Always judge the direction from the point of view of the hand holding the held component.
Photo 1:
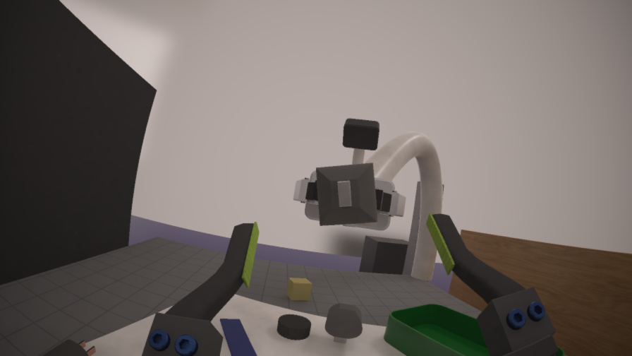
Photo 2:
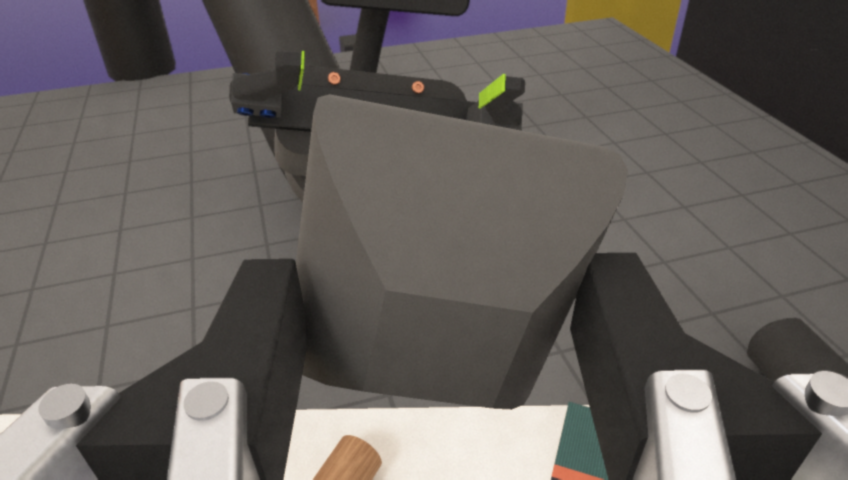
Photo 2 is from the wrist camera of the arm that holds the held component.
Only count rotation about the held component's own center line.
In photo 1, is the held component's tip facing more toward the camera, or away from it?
Toward
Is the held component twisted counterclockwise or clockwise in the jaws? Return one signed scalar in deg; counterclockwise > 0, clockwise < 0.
-13
